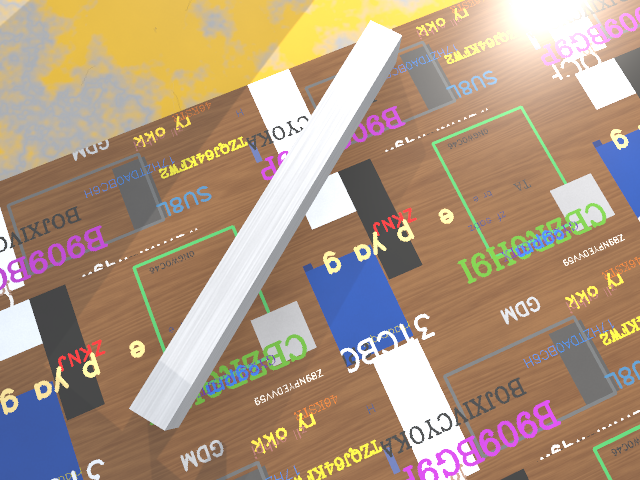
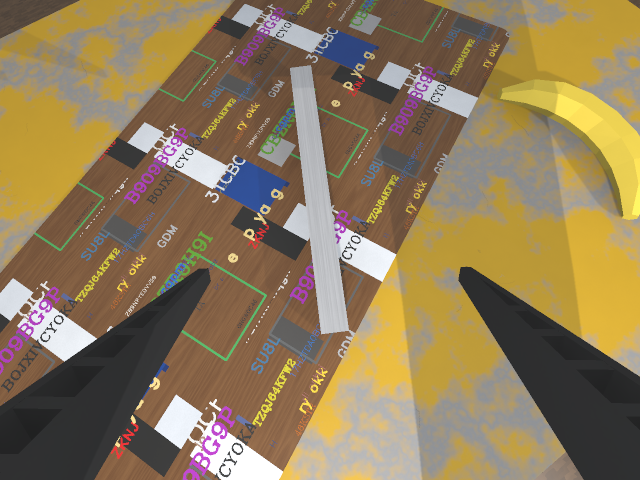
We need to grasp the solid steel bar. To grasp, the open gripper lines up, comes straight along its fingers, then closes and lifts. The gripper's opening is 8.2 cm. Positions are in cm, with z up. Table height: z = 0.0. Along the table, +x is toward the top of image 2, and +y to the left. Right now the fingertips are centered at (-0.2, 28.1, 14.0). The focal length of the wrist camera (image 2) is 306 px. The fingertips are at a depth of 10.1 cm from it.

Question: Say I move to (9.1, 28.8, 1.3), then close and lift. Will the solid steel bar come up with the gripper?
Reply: Yes.

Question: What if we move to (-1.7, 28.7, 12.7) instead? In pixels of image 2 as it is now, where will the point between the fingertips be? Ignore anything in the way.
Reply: (314, 321)

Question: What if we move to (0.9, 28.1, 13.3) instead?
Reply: (332, 247)

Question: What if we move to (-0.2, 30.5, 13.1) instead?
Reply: (266, 279)

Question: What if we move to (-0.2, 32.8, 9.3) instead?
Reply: (233, 292)

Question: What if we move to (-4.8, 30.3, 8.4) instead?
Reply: (285, 393)

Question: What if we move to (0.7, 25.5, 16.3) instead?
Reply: (430, 222)

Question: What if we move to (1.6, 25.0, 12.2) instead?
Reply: (408, 235)
